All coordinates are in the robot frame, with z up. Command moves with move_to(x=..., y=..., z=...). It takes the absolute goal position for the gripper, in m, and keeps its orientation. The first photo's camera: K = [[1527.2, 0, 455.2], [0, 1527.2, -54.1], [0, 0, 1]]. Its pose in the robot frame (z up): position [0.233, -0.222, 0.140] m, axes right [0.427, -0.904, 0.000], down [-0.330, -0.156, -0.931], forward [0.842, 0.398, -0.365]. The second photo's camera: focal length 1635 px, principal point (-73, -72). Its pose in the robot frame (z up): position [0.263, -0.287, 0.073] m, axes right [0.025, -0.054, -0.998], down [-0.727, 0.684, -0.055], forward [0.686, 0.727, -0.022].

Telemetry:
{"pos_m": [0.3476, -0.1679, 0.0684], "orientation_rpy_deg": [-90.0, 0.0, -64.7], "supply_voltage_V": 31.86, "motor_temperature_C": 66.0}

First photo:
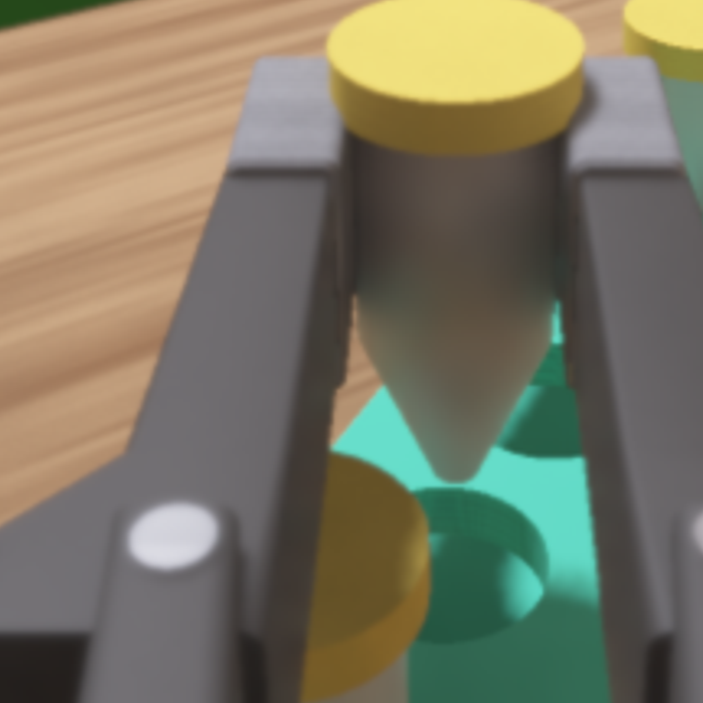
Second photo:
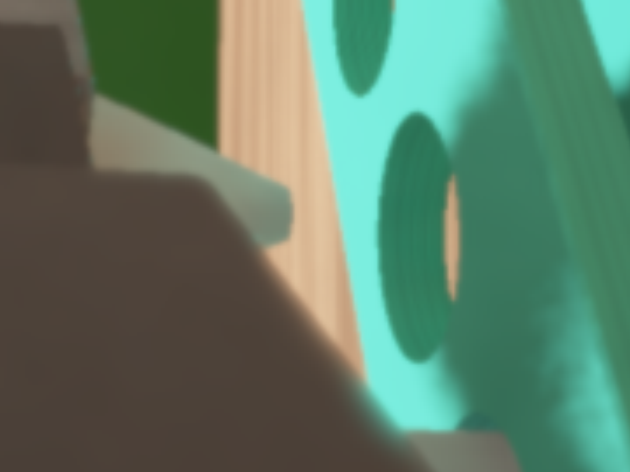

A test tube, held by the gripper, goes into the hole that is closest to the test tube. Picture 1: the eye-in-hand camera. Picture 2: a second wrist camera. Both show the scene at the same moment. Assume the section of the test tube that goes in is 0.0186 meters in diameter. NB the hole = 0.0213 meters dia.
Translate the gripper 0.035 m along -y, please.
move_to(x=0.3476, y=-0.2029, z=0.0684)
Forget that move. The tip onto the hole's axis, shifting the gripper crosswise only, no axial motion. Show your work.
Now at [0.3476, -0.1679, 0.0684]
Move by [-0.0009, 0.0009, 0.0000]
x: 0.3476 - 0.0009 = 0.3467
y: -0.1679 + 0.0009 = -0.1670
z: 0.0684 + 0.0000 = 0.0684
Final answer: move_to(x=0.3467, y=-0.1670, z=0.0684)
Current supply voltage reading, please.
31.86 V
